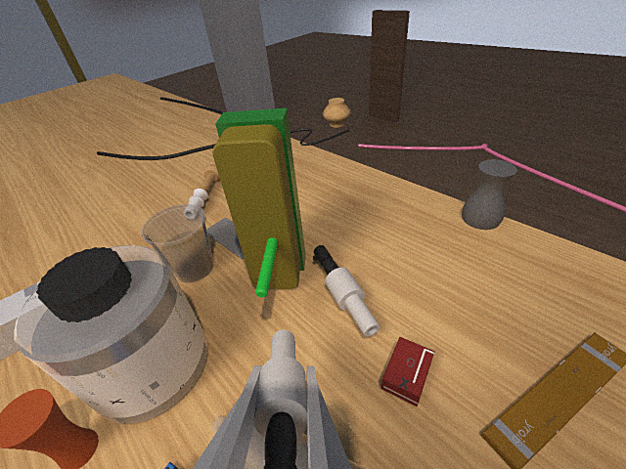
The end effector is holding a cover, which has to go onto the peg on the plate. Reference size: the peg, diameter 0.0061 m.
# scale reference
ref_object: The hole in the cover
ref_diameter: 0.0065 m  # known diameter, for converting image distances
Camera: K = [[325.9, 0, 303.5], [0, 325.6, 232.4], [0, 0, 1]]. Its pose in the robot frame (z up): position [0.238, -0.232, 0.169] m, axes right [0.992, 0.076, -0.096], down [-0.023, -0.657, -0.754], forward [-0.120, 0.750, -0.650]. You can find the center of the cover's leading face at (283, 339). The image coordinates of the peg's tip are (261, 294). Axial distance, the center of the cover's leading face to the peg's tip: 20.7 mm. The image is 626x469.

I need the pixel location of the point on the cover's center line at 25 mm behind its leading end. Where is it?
(282, 379)

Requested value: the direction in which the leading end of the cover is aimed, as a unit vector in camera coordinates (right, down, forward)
[-0.05, -0.28, 0.96]

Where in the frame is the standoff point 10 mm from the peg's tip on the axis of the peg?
(257, 312)

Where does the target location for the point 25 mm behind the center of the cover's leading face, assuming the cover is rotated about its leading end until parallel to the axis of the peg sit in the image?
(275, 398)

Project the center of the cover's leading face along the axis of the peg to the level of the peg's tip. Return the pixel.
(288, 301)

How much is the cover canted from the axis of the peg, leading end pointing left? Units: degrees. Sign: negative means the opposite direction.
+2

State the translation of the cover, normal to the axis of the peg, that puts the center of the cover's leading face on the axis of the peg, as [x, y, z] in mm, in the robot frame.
[-12.8, 0.0, 5.1]

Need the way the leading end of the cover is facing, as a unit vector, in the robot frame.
[-0.15, 0.90, -0.41]

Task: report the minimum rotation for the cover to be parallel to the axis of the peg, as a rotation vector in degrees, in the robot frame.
[24, 0, -9]

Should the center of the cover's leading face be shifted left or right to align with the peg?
left

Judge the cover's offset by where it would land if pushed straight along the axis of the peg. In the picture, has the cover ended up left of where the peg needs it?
No

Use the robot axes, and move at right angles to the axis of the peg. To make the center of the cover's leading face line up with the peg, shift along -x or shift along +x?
-x

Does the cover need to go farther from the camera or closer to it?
Closer to the camera, by 2 mm.

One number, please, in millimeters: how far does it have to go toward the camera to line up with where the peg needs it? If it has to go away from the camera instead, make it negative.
+2 mm

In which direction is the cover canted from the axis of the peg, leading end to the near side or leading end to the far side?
far side

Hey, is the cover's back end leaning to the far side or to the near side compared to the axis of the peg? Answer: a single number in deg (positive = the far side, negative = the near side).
-26
